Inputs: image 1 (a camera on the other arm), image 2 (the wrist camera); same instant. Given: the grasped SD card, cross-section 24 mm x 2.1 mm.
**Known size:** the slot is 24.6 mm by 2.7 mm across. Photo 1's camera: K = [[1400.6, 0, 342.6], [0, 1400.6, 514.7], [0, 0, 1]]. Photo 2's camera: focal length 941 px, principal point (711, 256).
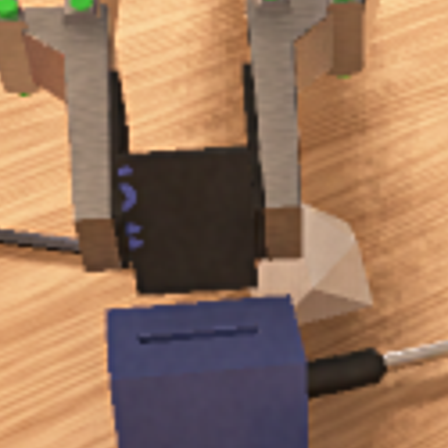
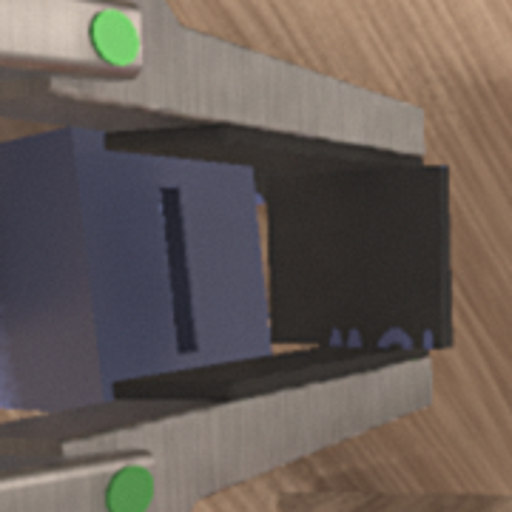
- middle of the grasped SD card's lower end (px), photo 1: (198, 289)
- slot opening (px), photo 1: (199, 334)
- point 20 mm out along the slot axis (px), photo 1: (193, 251)
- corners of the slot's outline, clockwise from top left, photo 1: (139, 335), (256, 326), (258, 333), (140, 343)
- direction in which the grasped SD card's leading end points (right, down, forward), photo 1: [0.01, 0.67, 0.75]
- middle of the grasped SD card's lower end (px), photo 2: (273, 260)
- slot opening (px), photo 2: (179, 269)
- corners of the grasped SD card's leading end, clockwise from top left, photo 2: (264, 177), (277, 178), (281, 342), (269, 343)
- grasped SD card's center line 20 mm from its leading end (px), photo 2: (377, 258)
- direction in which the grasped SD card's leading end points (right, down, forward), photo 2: [-0.91, 0.02, 0.42]
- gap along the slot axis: 14.5 mm
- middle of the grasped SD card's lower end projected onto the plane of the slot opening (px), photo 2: (215, 264)
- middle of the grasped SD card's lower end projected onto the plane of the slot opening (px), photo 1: (202, 349)
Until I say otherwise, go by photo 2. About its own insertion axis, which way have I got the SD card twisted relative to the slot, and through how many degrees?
Clockwise, through 4 degrees.
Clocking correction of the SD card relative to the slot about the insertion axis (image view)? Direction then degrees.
CCW 4 deg
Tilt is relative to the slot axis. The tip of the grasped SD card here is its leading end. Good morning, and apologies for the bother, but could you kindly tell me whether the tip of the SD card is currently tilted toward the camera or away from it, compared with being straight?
Toward
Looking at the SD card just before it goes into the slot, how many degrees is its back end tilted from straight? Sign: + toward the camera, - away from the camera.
-6°
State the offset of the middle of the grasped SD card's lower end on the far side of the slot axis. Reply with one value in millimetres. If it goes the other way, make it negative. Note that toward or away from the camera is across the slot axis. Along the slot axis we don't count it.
+5.6
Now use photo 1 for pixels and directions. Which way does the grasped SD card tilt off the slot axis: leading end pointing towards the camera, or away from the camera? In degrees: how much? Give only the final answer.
6° away
